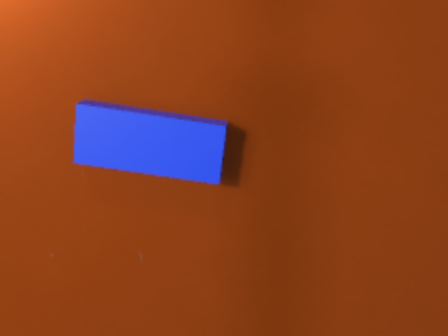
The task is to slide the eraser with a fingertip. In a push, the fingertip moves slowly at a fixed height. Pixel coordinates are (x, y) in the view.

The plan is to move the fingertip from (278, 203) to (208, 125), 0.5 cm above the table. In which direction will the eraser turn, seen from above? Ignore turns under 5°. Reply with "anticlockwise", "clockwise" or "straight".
anticlockwise
